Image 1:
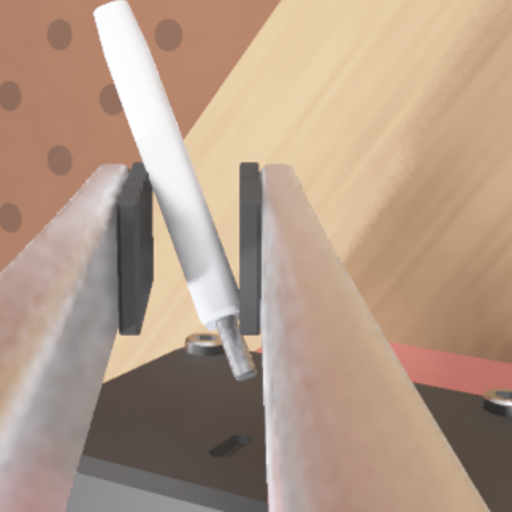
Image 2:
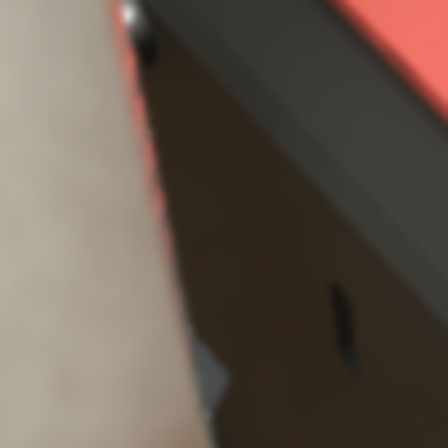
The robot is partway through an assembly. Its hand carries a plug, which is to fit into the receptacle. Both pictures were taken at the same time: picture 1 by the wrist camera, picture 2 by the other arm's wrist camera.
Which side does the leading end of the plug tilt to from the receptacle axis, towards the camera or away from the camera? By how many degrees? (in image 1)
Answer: towards, 21.7°
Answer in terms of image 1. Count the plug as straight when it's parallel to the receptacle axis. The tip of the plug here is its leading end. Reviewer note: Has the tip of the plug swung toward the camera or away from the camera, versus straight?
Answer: The tip has swung 21.7° toward the camera.
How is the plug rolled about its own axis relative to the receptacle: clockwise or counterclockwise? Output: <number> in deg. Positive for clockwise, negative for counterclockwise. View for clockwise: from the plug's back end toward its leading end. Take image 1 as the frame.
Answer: -26.6
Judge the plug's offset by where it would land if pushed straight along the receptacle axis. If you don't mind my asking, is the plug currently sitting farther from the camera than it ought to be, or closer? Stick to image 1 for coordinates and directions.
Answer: closer
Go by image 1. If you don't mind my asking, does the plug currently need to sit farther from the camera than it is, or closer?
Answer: farther
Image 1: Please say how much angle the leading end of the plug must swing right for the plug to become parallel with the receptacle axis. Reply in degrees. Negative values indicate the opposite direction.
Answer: -23.6
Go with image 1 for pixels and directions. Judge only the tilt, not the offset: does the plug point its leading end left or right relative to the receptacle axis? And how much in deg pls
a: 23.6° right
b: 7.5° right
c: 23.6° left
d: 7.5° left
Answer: a
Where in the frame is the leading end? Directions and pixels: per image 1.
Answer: (246,376)
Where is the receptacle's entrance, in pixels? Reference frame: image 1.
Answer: (231,445)
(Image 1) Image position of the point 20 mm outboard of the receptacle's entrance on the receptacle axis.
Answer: (239,283)
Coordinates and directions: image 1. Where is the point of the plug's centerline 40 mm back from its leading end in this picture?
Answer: (135,73)
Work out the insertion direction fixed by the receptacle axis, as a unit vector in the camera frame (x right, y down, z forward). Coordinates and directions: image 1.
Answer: [-0.05, 0.99, 0.09]
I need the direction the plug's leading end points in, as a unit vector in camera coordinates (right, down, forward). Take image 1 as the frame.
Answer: [0.35, 0.90, -0.26]
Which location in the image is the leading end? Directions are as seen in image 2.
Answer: (188,342)
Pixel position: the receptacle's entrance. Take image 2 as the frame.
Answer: (345,330)
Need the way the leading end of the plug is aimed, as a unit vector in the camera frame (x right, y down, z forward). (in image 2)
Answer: [0.40, -0.77, 0.50]
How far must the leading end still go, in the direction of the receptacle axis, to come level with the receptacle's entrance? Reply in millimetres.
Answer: 9.8 mm
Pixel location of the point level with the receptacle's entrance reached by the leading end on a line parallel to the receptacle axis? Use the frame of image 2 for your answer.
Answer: (317,274)
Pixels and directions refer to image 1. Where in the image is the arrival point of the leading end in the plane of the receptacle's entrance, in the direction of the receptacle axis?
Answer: (242,458)
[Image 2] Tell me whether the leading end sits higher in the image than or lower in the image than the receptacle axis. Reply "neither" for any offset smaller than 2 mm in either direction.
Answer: higher
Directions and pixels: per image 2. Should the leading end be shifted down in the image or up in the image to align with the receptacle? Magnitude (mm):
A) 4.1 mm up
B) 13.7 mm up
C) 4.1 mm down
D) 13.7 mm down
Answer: C
